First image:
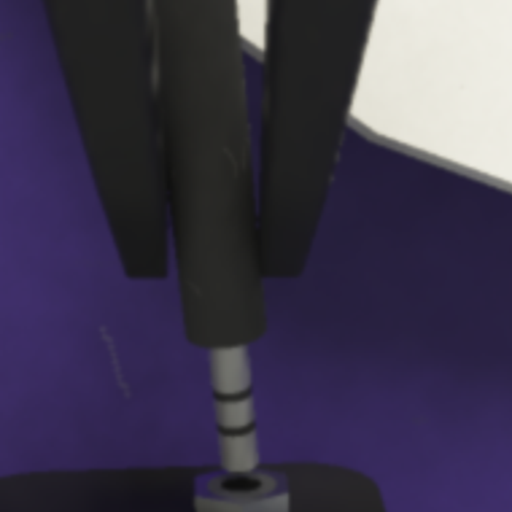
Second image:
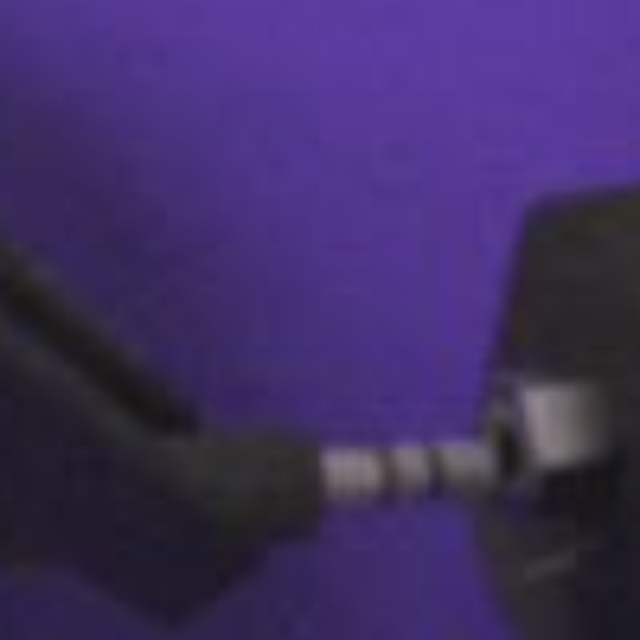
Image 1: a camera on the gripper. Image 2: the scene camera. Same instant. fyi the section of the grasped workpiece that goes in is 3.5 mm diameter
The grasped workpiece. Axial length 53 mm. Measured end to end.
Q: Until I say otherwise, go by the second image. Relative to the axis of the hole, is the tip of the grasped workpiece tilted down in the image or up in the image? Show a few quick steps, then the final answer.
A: Tip at (486, 467)
10 mm back along its center line: (351, 479)
If it were straight, that would be at (340, 491)
The difference has a component of 10.7 px up in the image
At about 16.16 px/mm, that's 10.7 / 16.16 = 0.7 mm
Its tail end leans asin(0.7 / 10) = 4° that way, so its tip points down in the image
Answer: down
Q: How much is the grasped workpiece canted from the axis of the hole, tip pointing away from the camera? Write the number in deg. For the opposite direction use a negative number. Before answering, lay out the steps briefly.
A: If it were straight, the grasped workpiece would be seen about 66° from end-on
It's seen about 57° from end-on
Its tail end leans 66 - 57 = 9° closer to the camera, so its tip points farther from the camera
Answer: 9
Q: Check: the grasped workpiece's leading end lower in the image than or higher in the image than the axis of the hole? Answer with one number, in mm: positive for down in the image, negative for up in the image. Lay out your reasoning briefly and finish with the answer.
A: Tip at (486, 467), hole at (508, 449)
Gap along the axis ≈ 1.3 mm
Pushed straight in, it lands at (505, 463)
Its miss has a component of 13.3 px down in the image
Scale that way ≈ 16.0 px/mm
Offset = 13.3 / 16.0 = 0.8 mm
Answer: 0.8
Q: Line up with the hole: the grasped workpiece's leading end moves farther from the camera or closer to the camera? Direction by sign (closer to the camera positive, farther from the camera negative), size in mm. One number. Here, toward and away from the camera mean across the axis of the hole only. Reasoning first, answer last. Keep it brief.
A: The second image: tip at (486, 467), hole at (508, 449)
The first image: tip at (240, 466), hole at (241, 484)
Let g be the gap along the axis, d the offset away from the second image's camera, and s the offset downward in the second image
s ≈ 0.8 mm
In the second image it looks 1.5 mm out along the axis: 0.91 g + 0.41 d = 1.5
In the first image it looks 0.0 mm across the axis (right is positive): 0.69 d - 0.72 s = 0.0
Solving: g = 1.3 mm, d = 0.8 mm
Answer: 0.8
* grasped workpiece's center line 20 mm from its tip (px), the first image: (219, 267)
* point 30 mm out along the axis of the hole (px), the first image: (231, 157)
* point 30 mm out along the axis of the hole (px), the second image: (65, 524)
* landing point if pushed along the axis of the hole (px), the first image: (240, 480)
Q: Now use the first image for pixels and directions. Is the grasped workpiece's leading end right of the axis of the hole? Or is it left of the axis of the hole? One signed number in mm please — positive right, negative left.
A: 0.0
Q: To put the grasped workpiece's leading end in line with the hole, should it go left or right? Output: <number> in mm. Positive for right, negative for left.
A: 0.0
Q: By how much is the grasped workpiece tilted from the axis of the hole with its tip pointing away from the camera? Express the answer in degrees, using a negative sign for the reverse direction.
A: 9
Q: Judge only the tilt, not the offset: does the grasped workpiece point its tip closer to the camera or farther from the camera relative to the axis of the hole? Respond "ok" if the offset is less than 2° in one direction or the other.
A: farther
